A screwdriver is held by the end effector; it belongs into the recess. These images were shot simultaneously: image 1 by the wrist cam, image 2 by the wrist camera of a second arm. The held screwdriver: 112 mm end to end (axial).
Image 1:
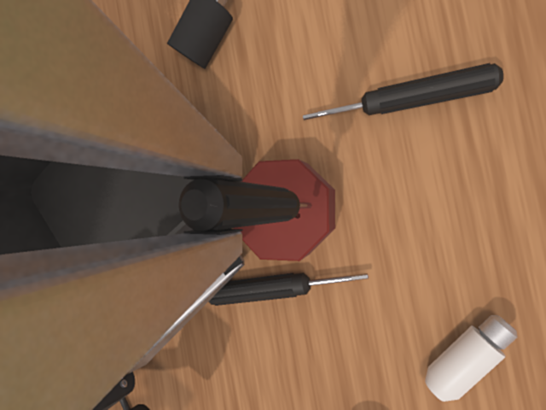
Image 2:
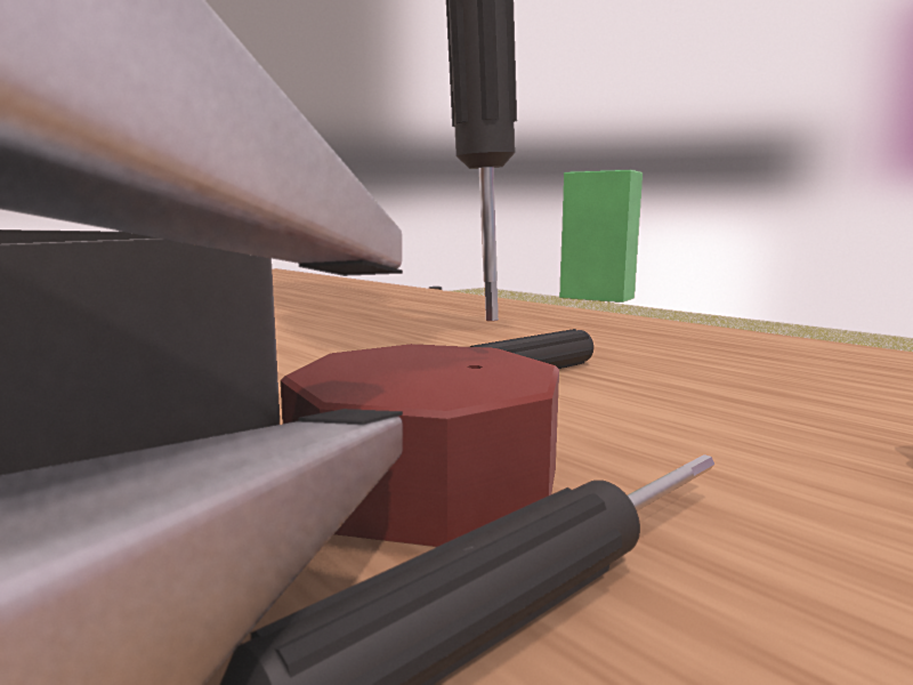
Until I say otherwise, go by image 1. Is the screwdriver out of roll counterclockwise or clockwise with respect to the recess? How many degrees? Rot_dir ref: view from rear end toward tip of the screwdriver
Hard to tell from this view: probably between 3 degrees counterclockwise and 34 degrees counterclockwise. I'd look again from closer, or from another side.
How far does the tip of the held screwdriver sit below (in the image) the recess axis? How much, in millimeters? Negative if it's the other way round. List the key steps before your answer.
Tip at [309, 205], recess at [297, 215]
Gap along the axis ≈ 9.7 mm
Pushed straight in, it lands at [312, 205]
Its miss has a component of 10.6 px toward the top of the picture
Scale that way ≈ 1.7 px/mm
Offset = 10.6 / 1.7 = 6.2 mm
So: -6.2
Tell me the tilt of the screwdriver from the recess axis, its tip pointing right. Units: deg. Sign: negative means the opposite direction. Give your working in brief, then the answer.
Tip at [309, 205]
50 mm back along its center line: [277, 205]
If it were straight, that would be at [283, 206]
The difference has a component of 6.5 px left
At about 2.26 px/mm, that's 6.5 / 2.26 = 2.9 mm
Its rear end leans asin(2.9 / 50) = 3° that way, so its tip points right
So: 3
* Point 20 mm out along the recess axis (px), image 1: [288, 217]
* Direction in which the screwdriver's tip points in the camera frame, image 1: [0.37, 0.00, 0.93]
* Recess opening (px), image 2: [474, 366]
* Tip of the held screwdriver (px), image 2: [492, 320]
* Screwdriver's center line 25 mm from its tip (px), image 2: [488, 219]
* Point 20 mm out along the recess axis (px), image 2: [475, 283]
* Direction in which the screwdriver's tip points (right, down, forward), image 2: [0.05, 0.98, 0.21]
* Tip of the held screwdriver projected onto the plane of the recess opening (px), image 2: [491, 357]
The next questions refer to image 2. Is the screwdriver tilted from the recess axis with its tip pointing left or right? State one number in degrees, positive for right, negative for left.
3
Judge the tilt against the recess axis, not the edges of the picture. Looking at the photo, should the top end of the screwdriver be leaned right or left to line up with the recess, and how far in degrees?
Right, 3°
